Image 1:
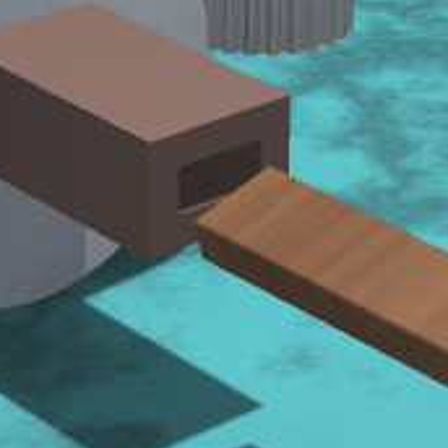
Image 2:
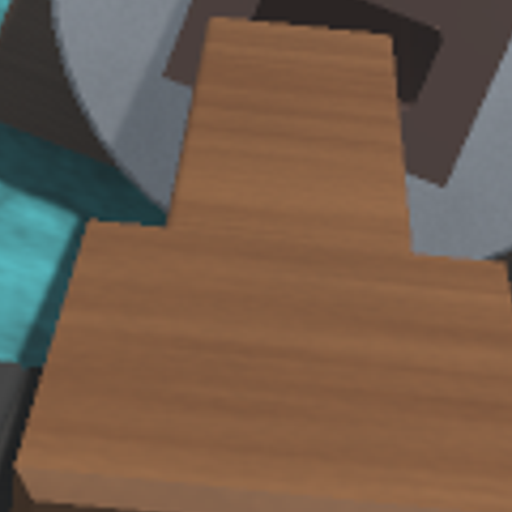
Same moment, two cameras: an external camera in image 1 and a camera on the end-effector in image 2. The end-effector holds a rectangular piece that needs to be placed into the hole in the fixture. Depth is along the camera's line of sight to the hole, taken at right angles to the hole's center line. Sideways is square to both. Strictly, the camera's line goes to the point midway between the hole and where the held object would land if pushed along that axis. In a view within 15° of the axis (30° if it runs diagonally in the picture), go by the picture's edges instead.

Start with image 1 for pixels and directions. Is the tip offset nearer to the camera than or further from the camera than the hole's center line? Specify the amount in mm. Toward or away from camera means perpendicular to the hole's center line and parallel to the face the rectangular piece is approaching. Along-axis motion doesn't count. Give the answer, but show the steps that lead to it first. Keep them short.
Image 1: tip at [237, 212], hole at [220, 176]
Image 2: tip at [295, 67], hole at [343, 38]
Let g be the gap along the axis, d the offset away from image 1's camera, and s the offset downward in image 1
s ≈ 3.8 mm
In image 1 it looks 4.9 mm out along the axis: 0.73 g + 0.68 d = 4.9
In image 2 it looks -4.1 mm across the axis (right is positive): 0.6 d - 0.8 s = -4.1
Solving: g = 8.4 mm, d = -1.8 mm
Answer: nearer, 1.8 mm
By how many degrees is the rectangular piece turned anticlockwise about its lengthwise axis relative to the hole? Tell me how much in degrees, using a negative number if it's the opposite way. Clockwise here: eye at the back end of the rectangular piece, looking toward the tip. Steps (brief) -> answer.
Across its tip, its midline runs from [198, 241] to [275, 184]
Matched to the hole, that would run from [197, 228] to [276, 196]
So it's rolled about 16° anticlockwise
Answer: 16
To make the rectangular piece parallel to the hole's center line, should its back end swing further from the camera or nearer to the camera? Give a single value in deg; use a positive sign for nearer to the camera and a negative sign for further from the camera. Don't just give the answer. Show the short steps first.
Tip at [237, 212]
30 mm back along its center line: [374, 281]
If it were straight, that would be at [369, 280]
The difference has a component of 5.1 px further from the camera
At about 4.29 px/mm, that's 5.1 / 4.29 = 1.2 mm
Its back end leans asin(1.2 / 30) = 2° that way, so its tip points nearer to the camera
Answer: 2
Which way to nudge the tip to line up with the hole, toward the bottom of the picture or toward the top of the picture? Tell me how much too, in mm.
up, 3.8 mm
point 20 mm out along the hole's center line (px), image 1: [305, 219]
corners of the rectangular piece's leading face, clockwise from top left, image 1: [193, 221], [271, 164], [279, 204], [203, 261]
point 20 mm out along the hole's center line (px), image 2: [338, 97]
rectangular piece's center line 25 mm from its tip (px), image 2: [290, 159]
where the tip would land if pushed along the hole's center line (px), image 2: [299, 43]
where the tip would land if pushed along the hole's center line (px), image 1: [202, 194]
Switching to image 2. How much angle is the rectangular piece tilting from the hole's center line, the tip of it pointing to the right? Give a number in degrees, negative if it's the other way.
-2
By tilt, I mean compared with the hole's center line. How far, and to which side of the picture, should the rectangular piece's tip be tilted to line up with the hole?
2° to the right
